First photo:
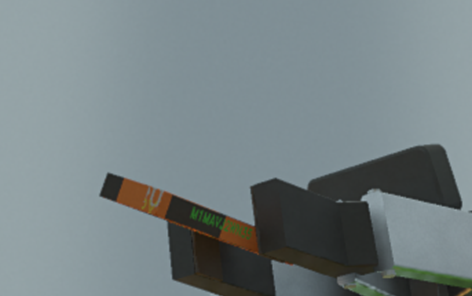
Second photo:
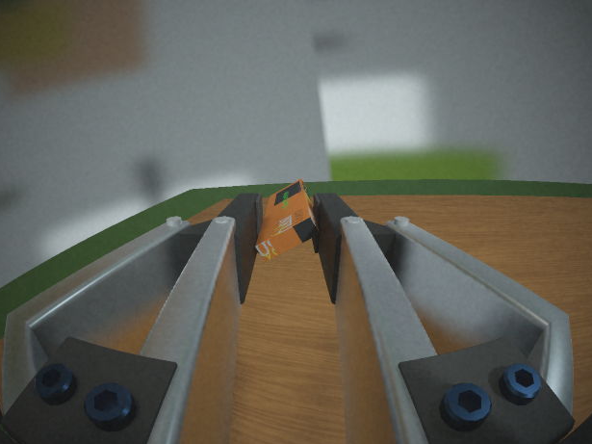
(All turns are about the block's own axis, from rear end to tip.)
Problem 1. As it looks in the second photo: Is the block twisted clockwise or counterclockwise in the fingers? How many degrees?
Counterclockwise, 30 deg
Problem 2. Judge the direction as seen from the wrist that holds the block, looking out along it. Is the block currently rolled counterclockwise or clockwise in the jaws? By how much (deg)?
Counterclockwise, 30 deg
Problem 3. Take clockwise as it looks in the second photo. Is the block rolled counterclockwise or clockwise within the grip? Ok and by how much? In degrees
Counterclockwise, 30 deg
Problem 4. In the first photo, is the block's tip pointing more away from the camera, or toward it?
Toward
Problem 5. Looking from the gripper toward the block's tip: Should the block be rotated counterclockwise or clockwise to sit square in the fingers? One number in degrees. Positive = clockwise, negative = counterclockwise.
30
